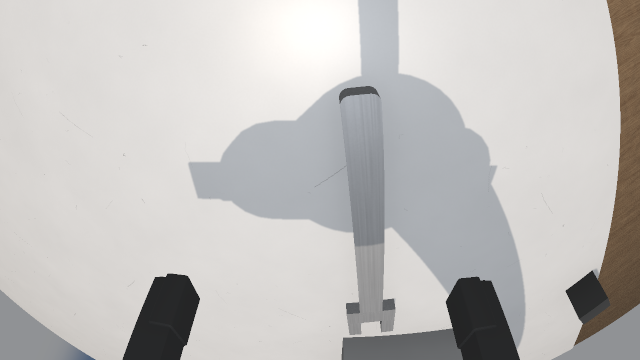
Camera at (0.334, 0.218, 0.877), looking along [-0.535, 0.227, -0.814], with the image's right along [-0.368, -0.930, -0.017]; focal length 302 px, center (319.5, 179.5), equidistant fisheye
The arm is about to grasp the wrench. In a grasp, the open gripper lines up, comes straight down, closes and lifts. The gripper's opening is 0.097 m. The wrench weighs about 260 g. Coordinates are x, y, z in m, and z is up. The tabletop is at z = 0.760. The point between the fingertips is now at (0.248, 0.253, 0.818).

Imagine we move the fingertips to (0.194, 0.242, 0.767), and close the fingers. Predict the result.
It's held firmly, and lifts cleanly.

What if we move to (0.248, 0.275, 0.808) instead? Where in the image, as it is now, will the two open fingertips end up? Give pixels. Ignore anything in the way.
(165, 274) and (391, 284)

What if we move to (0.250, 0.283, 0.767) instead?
(179, 215) and (363, 219)
